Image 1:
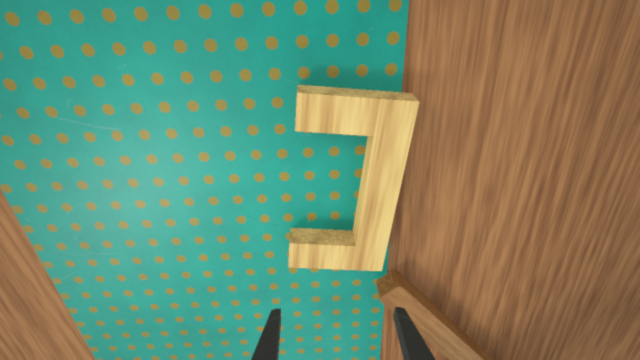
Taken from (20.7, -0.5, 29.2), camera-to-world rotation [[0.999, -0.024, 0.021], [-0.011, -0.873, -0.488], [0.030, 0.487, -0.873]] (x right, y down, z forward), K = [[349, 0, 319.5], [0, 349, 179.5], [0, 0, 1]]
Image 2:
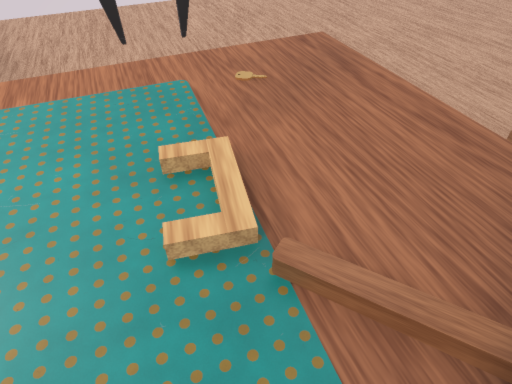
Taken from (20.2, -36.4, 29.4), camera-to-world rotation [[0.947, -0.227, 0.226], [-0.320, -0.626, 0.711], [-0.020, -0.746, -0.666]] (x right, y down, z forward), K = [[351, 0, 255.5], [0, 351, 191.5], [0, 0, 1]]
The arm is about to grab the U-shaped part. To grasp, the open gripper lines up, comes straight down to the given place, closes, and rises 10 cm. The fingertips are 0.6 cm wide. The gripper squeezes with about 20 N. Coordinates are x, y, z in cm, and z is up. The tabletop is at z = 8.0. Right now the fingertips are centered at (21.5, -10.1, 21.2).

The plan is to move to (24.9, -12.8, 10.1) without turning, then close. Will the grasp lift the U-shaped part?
No

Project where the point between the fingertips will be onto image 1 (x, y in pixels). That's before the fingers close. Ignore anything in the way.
(376, 199)

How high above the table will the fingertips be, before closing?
2.1 cm

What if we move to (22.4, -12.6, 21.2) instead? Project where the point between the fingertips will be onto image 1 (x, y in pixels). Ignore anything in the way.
(362, 357)

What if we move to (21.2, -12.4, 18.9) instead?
(325, 306)

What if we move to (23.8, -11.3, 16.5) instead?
(379, 247)

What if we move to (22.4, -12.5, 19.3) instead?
(356, 316)

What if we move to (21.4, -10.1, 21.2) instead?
(334, 312)
